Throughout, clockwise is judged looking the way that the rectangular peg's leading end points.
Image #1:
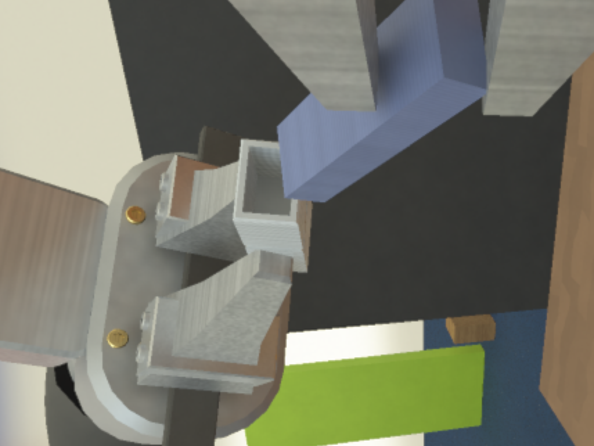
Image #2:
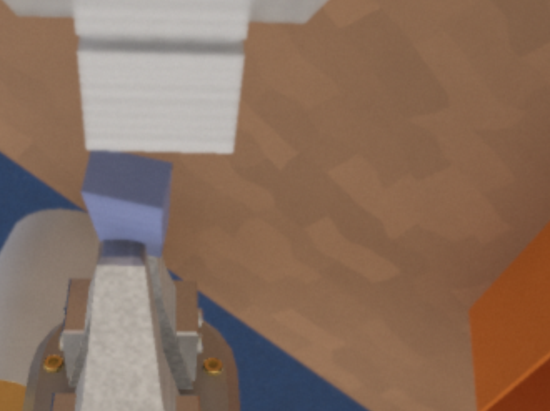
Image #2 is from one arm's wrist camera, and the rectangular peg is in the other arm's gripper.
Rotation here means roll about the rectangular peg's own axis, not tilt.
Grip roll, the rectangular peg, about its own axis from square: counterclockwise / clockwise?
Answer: counterclockwise

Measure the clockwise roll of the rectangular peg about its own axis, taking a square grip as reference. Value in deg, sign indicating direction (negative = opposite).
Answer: -11

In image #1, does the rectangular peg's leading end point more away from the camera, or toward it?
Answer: away
